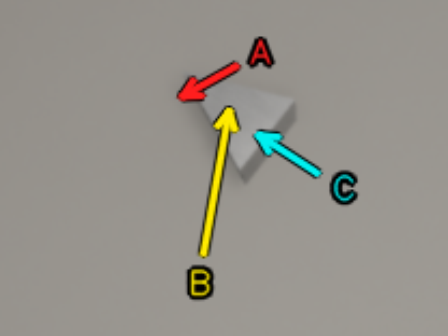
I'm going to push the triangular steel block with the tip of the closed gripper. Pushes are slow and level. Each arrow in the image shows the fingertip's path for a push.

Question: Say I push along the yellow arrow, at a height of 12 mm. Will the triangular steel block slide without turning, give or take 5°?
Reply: No.
